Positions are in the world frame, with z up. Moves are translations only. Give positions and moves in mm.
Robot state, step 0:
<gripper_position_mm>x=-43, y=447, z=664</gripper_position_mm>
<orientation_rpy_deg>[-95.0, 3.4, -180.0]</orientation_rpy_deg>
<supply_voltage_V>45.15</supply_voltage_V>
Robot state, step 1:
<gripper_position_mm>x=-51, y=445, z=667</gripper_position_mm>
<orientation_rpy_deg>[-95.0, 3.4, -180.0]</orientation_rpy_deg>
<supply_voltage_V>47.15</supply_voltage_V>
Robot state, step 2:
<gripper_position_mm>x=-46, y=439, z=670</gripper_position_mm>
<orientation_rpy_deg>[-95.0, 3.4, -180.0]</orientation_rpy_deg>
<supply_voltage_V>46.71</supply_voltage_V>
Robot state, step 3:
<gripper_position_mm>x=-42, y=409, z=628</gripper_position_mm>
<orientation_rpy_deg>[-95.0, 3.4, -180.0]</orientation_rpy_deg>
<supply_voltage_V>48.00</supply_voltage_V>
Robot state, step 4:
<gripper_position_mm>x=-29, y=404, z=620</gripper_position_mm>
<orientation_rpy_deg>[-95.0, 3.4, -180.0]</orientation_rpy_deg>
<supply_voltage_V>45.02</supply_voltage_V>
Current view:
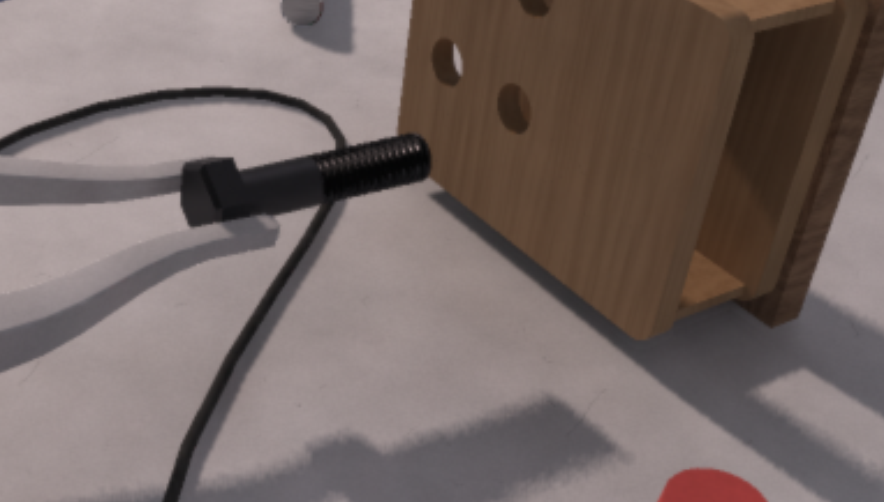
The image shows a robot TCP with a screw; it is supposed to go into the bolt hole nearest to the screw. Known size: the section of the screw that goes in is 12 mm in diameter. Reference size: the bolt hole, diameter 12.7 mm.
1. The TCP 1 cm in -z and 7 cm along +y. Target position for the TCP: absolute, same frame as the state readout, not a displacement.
x=-29, y=474, z=610
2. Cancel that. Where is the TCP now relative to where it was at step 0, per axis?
x=14, y=-43, z=-44
